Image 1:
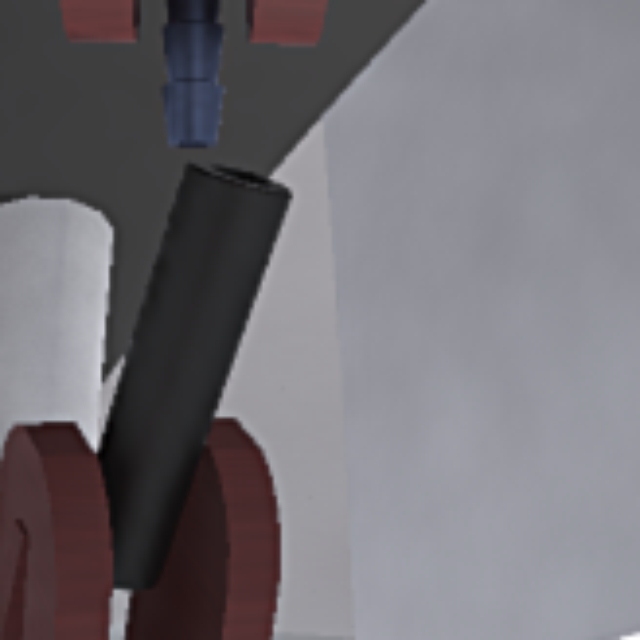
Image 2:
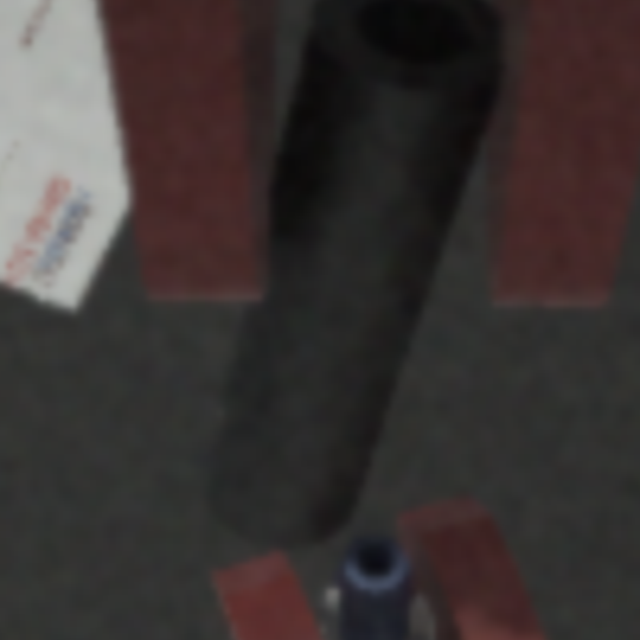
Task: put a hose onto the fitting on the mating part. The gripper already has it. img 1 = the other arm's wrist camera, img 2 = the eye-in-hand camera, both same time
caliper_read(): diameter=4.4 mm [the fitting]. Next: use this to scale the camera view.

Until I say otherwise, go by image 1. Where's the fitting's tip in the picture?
[192, 144]

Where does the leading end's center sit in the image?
[240, 175]

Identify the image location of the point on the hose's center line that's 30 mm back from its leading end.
[130, 512]

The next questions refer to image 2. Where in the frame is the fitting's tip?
[375, 562]

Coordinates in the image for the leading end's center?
[280, 493]

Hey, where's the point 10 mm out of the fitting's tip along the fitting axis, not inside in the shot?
[376, 516]

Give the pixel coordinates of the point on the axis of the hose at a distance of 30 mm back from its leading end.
[388, 113]

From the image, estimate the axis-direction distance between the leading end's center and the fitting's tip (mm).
2 mm

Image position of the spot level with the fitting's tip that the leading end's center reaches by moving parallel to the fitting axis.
[281, 500]

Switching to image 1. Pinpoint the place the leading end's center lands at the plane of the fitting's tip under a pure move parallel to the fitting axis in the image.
[241, 155]

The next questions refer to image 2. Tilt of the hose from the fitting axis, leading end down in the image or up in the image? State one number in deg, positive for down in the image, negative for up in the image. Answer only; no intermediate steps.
20

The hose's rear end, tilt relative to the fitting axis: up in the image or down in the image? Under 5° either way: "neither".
up

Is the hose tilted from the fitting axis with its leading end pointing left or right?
left

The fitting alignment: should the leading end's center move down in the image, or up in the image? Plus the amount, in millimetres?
down, 4 mm

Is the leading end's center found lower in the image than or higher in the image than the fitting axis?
higher
